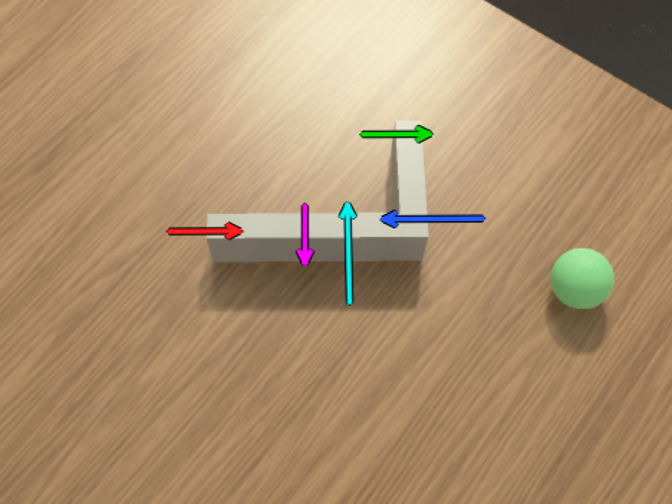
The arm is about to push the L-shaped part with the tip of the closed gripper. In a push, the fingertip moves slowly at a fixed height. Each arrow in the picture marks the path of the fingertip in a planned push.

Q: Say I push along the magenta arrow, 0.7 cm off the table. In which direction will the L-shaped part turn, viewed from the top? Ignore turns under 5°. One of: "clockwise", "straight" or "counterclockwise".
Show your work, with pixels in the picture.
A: The push goes from [304, 205] to [305, 262].
In the picture, it goes mostly down.
The center of mass is at [347, 218]. Projected to the push's height, it's at [347, 224].
The push's line passes left of the center of mass.
Pushing down, left of the center of mass, turns it counterclockwise.
Answer: counterclockwise
